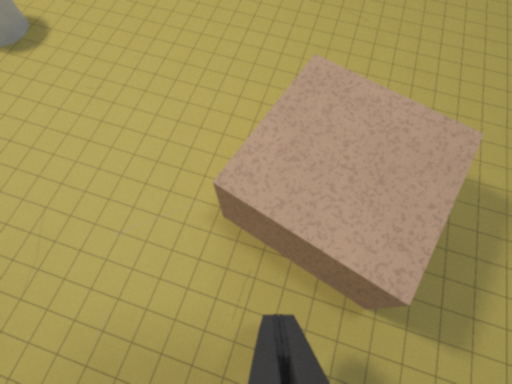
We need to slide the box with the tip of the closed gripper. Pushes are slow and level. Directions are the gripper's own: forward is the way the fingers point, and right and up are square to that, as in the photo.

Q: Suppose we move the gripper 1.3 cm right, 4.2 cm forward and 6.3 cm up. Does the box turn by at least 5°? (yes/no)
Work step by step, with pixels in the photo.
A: The push goes from [277, 327] to [297, 168].
In the photo, it goes mostly up.
The center of mass is at [340, 179]. Projected to the push's height, it's at [347, 166].
The push's line passes left of the center of mass.
Pushing up, left of the center of mass, turns it clockwise.
Answer: yes
